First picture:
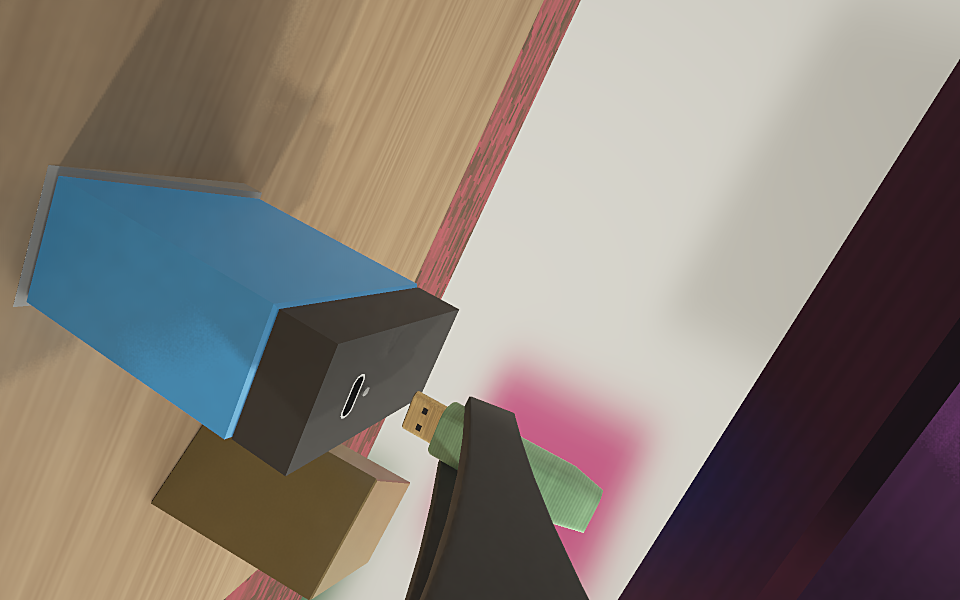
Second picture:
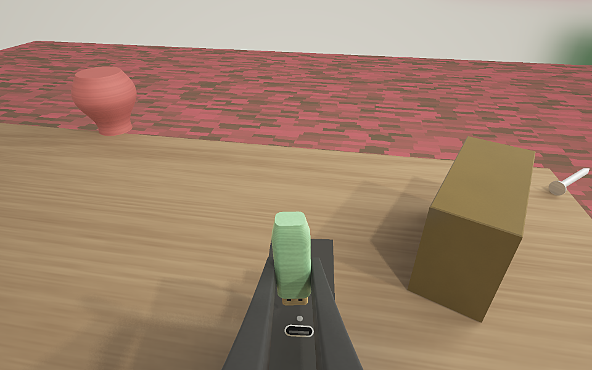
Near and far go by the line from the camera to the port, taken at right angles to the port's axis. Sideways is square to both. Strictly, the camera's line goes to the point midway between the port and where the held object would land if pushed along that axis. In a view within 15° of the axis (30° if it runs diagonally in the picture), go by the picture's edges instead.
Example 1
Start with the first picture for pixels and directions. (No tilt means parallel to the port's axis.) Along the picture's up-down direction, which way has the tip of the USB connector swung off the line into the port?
Downward
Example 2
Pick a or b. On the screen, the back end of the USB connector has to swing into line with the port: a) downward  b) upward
a
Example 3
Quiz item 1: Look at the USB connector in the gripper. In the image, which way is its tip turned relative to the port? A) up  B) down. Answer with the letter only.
B
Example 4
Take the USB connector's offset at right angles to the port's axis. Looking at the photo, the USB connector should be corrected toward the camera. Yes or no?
Yes
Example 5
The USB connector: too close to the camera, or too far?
Too far
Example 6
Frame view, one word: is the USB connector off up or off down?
up
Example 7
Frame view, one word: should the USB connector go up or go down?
down
